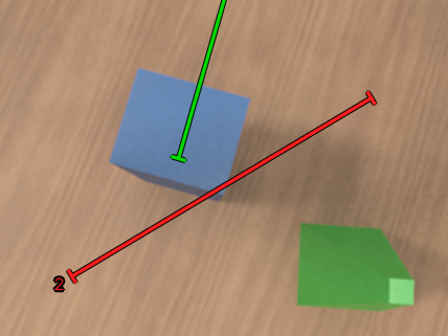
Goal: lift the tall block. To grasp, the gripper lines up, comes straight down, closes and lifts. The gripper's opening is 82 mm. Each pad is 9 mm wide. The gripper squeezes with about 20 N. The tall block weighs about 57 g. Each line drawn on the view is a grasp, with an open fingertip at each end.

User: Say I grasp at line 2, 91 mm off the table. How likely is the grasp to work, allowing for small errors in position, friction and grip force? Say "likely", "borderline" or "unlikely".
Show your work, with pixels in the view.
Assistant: Open fingertips: (71, 276) and (371, 98)
Way in: clear.
Between the pads: nothing. They close 8 mm short of it.
Answer: unlikely
